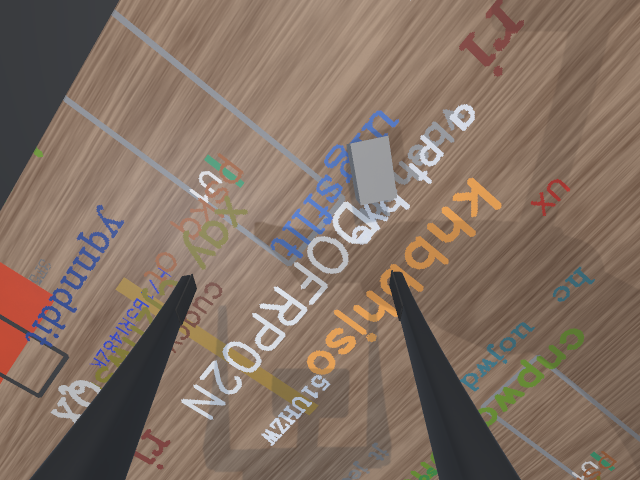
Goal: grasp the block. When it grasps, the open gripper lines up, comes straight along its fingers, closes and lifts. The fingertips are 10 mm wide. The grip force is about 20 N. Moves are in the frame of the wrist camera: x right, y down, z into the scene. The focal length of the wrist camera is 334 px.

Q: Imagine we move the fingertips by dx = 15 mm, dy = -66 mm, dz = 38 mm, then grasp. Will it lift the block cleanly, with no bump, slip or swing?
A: Yes.

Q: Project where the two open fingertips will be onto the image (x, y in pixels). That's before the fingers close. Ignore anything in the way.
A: [242, 166] and [400, 164]

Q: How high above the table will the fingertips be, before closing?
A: 8 mm
